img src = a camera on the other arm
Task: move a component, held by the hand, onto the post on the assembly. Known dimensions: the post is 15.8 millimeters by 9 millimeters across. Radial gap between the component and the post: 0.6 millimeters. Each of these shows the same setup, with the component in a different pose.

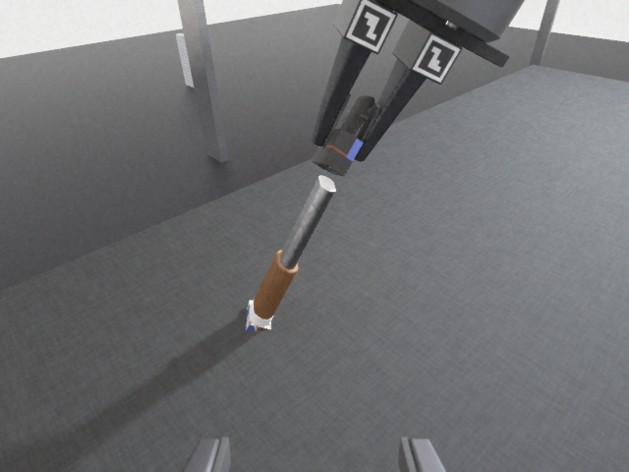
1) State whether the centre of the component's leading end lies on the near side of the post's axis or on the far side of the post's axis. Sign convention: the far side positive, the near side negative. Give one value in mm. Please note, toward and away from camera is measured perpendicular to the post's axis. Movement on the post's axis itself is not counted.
3.6
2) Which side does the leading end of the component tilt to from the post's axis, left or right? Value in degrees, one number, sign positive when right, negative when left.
-2
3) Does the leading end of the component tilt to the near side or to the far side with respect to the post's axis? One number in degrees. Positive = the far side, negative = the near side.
-29
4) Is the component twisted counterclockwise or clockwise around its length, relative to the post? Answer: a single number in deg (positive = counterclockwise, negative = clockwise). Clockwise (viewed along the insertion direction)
0
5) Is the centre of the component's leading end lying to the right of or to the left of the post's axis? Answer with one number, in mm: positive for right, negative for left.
-3.6
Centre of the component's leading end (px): (326, 168)
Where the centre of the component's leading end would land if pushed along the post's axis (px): (322, 177)

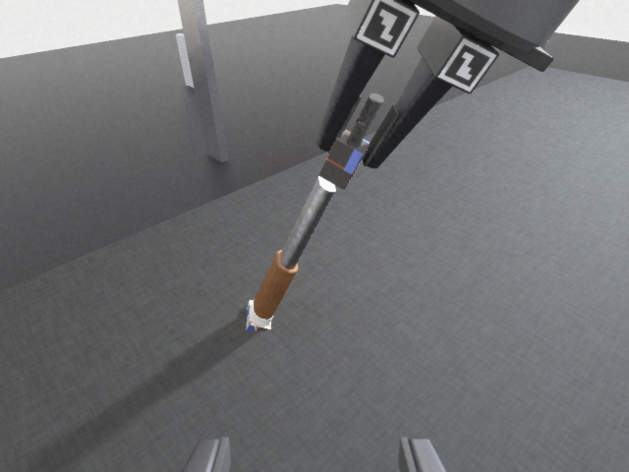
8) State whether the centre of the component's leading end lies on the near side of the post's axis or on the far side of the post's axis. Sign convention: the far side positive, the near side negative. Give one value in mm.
-11.7
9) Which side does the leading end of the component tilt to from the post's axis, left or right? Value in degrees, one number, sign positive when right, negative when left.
0
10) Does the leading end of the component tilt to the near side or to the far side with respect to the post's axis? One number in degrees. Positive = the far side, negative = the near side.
0
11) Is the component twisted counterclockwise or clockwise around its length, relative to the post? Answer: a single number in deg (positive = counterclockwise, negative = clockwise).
-24
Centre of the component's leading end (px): (336, 176)
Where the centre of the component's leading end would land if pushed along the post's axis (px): (326, 194)

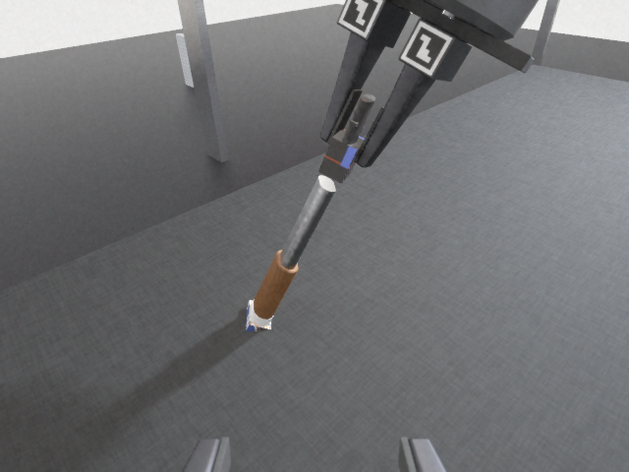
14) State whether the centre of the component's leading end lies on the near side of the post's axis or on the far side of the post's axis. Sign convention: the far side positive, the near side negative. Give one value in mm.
4.6
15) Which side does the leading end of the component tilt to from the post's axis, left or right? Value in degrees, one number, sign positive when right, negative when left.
3
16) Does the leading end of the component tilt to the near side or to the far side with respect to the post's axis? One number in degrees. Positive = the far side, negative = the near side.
1
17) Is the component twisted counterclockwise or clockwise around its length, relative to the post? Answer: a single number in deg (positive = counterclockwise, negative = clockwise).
-26
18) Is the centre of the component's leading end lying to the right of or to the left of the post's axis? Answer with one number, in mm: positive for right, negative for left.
1.0
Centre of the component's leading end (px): (335, 171)
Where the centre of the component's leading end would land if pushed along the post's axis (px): (330, 181)

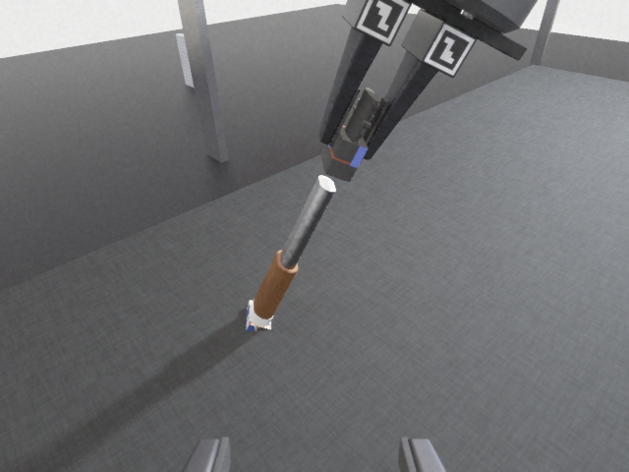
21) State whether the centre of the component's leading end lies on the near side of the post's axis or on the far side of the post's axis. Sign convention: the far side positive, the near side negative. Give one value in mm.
0.0
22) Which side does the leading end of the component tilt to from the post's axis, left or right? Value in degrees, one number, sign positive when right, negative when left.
0
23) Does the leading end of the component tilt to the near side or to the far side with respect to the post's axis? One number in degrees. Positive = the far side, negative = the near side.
0
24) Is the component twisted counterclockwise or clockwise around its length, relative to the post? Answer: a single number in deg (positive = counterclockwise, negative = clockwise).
0
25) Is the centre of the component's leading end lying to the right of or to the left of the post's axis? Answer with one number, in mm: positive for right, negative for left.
0.0
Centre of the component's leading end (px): (334, 168)
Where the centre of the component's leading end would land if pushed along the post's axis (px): (327, 183)
